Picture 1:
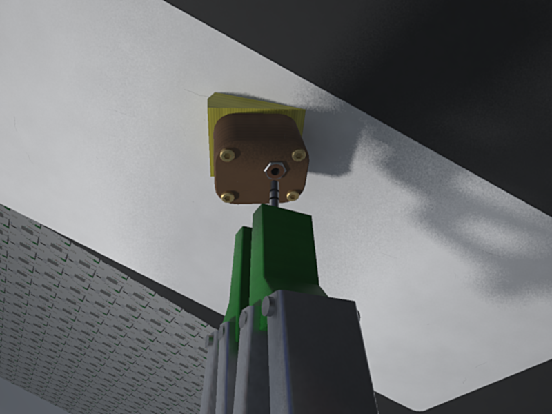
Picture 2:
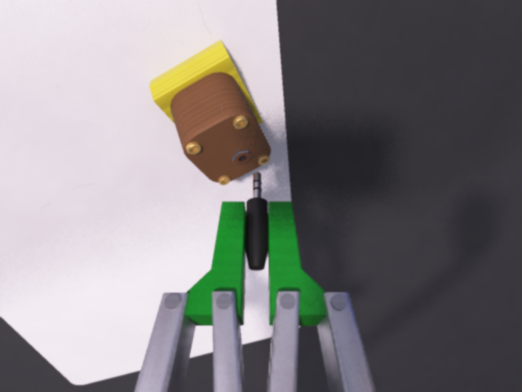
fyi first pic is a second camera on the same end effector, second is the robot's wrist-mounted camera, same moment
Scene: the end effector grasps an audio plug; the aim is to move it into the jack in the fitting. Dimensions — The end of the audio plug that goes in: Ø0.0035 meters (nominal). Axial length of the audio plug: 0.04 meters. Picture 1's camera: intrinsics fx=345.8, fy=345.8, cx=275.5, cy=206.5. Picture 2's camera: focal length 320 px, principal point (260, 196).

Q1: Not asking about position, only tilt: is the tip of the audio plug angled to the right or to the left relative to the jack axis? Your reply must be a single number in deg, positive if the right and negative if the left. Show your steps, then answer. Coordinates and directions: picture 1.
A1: Tip at (274, 182)
10 mm back along its center line: (274, 204)
If it were straight, that would be at (278, 198)
The difference has a component of 5.3 px to the left
At about 2.74 px/mm, that's 5.3 / 2.74 = 1.9 mm
Its back end leans asin(1.9 / 10) = 11° that way, so its tip points to the right
So: 11

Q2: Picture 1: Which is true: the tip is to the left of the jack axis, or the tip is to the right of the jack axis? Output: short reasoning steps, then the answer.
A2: Tip at (274, 182), jack at (275, 171)
Gap along the axis ≈ 12.4 mm
Pushed straight in, it lands at (270, 164)
Its miss has a component of 3.4 px to the left
Scale that way ≈ 2.42 px/mm
Offset = 3.4 / 2.42 = 1.4 mm
So: left

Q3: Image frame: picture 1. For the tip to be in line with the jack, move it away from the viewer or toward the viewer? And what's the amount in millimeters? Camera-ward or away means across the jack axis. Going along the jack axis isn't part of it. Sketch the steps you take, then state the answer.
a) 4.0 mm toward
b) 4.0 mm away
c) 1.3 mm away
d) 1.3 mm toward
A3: Picture 1: tip at (274, 182), jack at (275, 171)
Picture 2: tip at (257, 173), jack at (242, 158)
Let g be the gap along the axis, d the offset away from picture 1's camera, and s the offset to the right in picture 1
s ≈ -1.4 mm
In picture 1 it looks 3.8 mm out along the axis: 0.57 g + 0.82 d + 0.01 s = 3.8
In picture 2 it looks 3.1 mm across the axis (right is positive): -0.91 d + 0.4 s = 3.1
Solving: g = 12.5 mm, d = -4.0 mm
So: b

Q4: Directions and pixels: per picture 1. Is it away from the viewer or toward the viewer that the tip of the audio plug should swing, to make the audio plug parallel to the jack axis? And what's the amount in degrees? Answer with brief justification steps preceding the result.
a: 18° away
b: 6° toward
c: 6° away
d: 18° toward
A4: If it were straight, the audio plug would be seen about 37° from end-on
It's seen about 55° from end-on
Its back end leans 55 - 37 = 18° away from the viewer, so its tip points toward the viewer
So: a
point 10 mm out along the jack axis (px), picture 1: (278, 185)
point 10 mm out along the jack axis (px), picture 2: (250, 175)
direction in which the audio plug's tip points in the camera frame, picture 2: [0.00, -0.85, 0.52]
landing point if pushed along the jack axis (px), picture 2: (247, 151)

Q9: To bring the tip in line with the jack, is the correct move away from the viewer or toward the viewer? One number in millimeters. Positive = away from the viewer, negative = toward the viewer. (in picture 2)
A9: 2.9
